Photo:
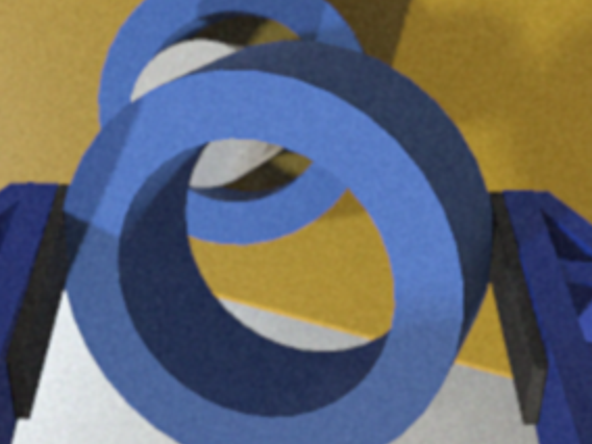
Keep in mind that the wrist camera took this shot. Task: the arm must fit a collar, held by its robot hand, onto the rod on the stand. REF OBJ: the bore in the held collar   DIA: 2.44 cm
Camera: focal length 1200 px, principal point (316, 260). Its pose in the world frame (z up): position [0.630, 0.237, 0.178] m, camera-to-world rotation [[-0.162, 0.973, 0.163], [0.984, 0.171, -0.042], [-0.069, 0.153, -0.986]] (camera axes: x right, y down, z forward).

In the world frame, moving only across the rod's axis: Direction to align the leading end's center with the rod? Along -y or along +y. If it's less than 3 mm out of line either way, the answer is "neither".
-y
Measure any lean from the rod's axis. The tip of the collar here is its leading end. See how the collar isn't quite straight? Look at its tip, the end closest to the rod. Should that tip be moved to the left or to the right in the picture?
Left
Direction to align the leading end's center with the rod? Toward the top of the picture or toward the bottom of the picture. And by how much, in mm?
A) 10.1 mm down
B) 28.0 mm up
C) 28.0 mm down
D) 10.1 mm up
D
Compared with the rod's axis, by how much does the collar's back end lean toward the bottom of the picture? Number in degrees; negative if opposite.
11
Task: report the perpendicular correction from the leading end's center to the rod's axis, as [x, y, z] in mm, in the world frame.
[-7.9, -14.0, 0.0]
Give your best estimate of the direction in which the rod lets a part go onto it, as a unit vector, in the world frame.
[0.00, 0.00, -1.00]
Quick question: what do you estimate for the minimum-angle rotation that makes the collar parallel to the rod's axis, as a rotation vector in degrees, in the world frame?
[-12, -13, 0]
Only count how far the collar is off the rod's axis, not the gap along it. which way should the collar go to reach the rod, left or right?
left
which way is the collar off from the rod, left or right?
right
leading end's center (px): (306, 229)
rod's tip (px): (201, 114)
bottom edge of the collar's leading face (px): (317, 401)
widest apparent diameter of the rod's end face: 146 px
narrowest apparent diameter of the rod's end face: 142 px
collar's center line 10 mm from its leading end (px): (270, 265)
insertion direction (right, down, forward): [0.07, -0.15, 0.99]
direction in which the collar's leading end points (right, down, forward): [0.31, -0.33, 0.89]
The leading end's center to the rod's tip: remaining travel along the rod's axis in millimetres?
Unclear when looking along the axis: roughly 12 to 26 mm. A look from the side would settle it.
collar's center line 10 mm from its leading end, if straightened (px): (297, 245)
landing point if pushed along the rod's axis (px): (319, 209)
